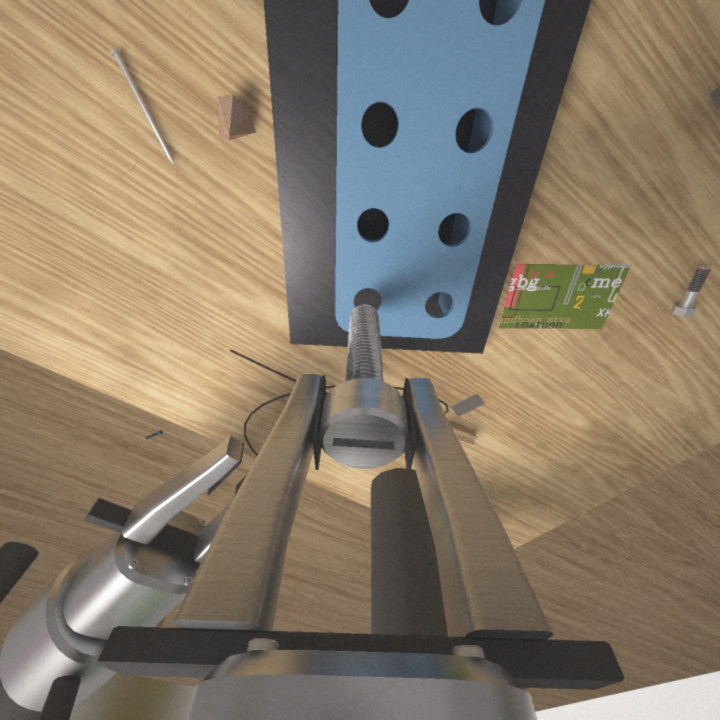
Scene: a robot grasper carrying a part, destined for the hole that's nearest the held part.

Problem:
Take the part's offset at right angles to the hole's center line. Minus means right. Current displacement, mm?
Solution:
1.9 mm

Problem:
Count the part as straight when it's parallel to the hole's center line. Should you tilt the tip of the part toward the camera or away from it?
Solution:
away
